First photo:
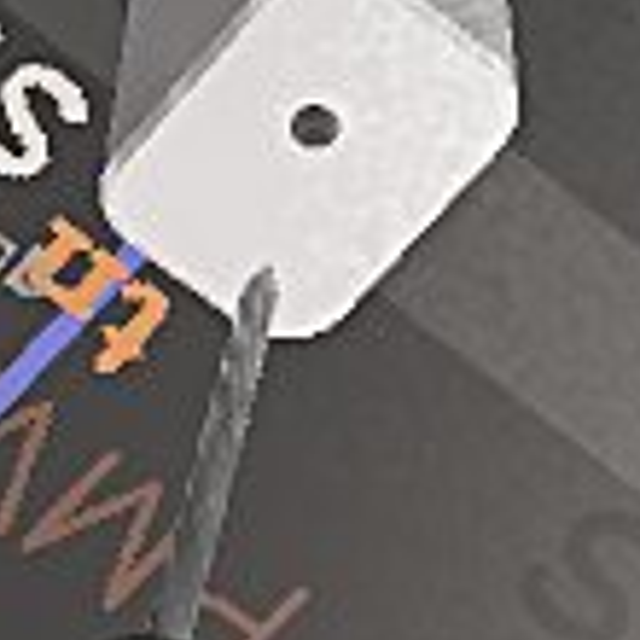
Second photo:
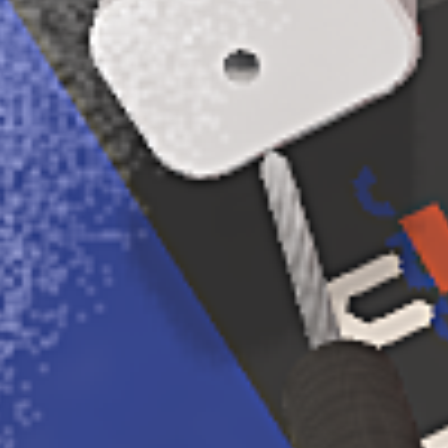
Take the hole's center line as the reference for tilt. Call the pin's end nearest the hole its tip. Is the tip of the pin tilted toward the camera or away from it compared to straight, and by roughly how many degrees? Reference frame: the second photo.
Away from the camera, 4°
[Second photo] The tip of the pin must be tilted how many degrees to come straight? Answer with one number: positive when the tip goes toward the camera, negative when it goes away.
+4°
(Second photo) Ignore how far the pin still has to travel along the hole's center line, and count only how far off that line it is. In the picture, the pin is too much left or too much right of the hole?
Too much right
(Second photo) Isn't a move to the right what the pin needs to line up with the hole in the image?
No
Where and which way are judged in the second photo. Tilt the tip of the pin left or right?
Right
